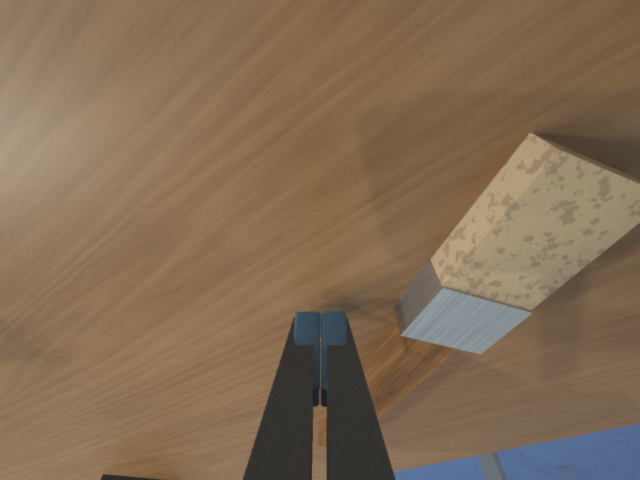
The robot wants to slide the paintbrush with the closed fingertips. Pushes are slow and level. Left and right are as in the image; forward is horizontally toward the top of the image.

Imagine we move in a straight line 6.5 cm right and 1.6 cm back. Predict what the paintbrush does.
It slides, and turns clockwise by about 25° (seen from above).
